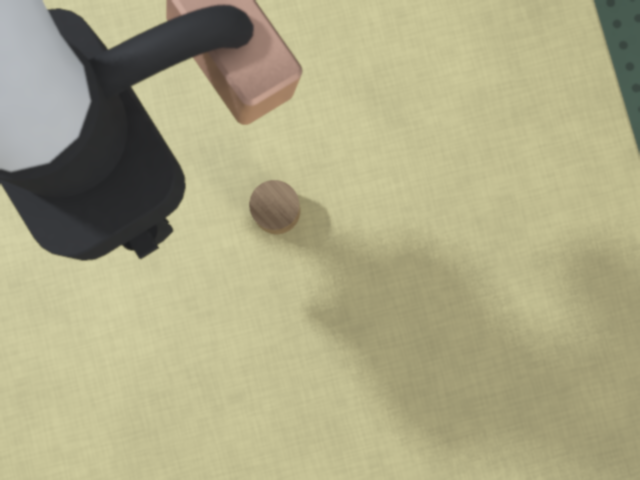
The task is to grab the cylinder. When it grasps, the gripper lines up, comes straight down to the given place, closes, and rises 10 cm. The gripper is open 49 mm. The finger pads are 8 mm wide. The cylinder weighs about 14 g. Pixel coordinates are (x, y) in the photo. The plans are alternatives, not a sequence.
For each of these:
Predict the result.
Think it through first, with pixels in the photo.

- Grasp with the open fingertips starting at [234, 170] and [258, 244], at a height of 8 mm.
Way in: clear.
The fingers overlap it by 25 mm from their tips.
They only catch its edge, so the first finger pushes it aside.
Answer: A finger catches its edge, and pushes it aside.

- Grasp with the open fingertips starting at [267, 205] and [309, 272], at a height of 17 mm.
Way in: a finger hits the cylinder at [259, 203].
Answer: A finger hits the cylinder on the way in.

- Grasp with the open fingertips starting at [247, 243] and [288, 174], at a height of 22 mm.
Way in: clear.
The fingers overlap it by 11 mm from their tips.
Width at the pads: 29 mm
Once gripped, the pads press on it head-on.
Weight: about 14 g
Center of mass: [275, 207], 3 mm horizontally from the middle of where it's gripped
The pads can hold that.
Answer: It's held firmly, and lifts cleanly.

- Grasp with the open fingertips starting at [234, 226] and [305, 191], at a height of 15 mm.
Way in: clear.
The fingers overlap it by 18 mm from their tips.
Width at the pads: 29 mm
Once gripped, the pads press on it head-on.
Weight: about 14 g
Center of mass: [275, 207], 1 mm horizontally from the middle of where it's gripped
The pads can hold that.
Answer: It's held firmly, and lifts cleanly.

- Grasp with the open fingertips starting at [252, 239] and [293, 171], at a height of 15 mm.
Way in: clear.
The fingers overlap it by 18 mm from their tips.
Width at the pads: 29 mm
Once gripped, the pads press on it head-on.
Weight: about 14 g
Center of mass: [275, 207], 2 mm horizontally from the middle of where it's gripped
The pads can hold that.
Answer: It's held firmly, and lifts cleanly.

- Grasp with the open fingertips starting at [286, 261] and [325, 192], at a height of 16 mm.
Way in: clear.
Between the pads: nothing. They close 3 mm to the side of it.
Answer: The fingers miss it, and close on air.

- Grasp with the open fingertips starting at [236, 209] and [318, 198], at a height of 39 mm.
Way in: clear.
Between the pads: nothing. They close 6 mm short of it.
Answer: The fingers miss it, and close on air.

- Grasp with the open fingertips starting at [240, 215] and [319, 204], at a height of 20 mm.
Way in: clear.
The fingers overlap it by 13 mm from their tips.
Width at the pads: 29 mm
Once gripped, the pads press on it head-on.
Weight: about 14 g
Center of mass: [275, 207], 2 mm horizontally from the middle of where it's gripped
The pads can hold that.
Answer: It's held firmly, and lifts cleanly.
